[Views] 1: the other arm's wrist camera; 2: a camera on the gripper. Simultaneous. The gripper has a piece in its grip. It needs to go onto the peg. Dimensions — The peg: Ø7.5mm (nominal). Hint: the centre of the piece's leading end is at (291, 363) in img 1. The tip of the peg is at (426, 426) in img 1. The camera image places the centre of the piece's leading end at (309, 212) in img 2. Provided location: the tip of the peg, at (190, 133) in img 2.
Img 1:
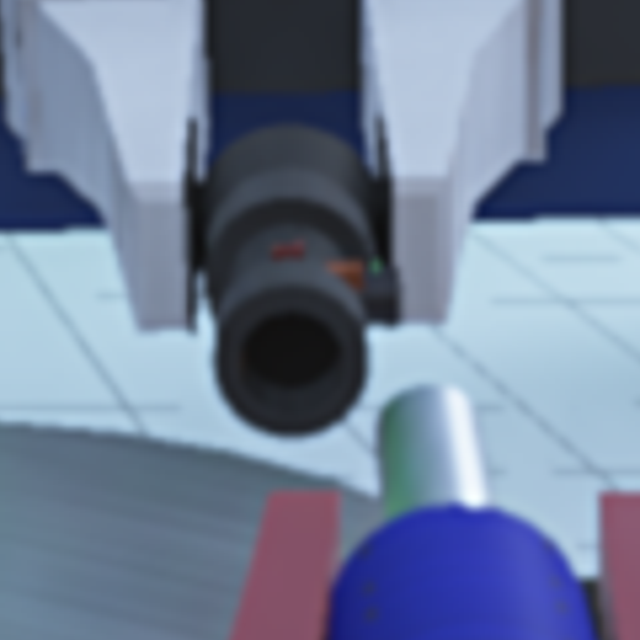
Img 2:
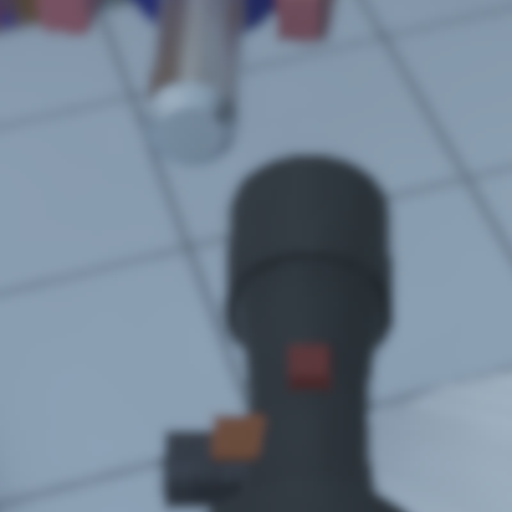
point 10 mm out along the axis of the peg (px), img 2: (184, 201)
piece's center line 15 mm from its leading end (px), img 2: (309, 359)
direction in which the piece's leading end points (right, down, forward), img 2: [0.00, -0.62, 0.79]
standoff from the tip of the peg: 12.2 mm
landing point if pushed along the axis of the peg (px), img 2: (309, 129)
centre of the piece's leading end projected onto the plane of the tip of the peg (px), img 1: (293, 426)
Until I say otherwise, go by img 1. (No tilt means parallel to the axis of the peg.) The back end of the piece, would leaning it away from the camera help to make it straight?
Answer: No
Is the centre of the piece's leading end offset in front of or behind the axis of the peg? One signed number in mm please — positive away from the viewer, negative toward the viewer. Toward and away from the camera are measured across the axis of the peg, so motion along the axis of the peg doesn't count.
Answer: -0.9
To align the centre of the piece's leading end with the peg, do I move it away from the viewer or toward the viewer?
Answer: away
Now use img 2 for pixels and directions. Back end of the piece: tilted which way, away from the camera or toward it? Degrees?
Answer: Away from the camera, 9°
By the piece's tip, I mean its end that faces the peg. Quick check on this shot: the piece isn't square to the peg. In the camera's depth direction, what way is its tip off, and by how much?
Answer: Toward the camera, 9°
